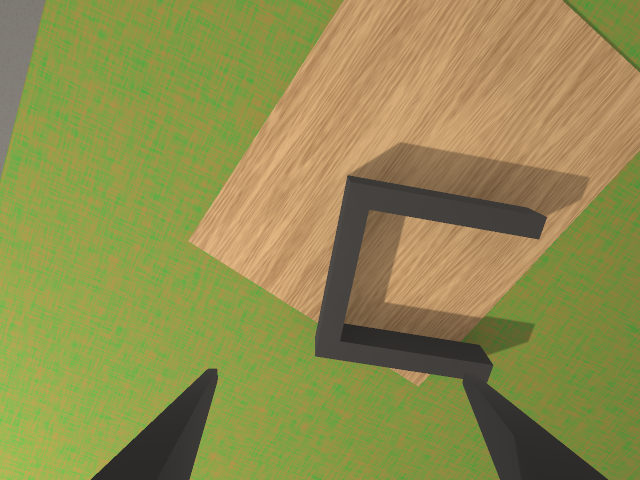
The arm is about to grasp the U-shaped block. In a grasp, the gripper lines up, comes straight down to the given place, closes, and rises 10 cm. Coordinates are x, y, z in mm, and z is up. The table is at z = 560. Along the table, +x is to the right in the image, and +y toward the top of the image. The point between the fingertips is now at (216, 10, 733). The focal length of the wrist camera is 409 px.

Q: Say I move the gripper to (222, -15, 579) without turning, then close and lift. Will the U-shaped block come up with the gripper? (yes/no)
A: yes

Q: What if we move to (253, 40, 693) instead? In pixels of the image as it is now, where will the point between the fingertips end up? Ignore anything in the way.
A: (420, 263)

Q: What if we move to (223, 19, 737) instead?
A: (361, 363)

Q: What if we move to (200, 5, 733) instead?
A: (296, 388)

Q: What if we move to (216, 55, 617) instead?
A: (332, 194)

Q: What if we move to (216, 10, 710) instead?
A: (338, 342)

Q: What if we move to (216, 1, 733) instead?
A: (340, 397)

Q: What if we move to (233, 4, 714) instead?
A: (379, 360)

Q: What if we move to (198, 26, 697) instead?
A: (295, 295)
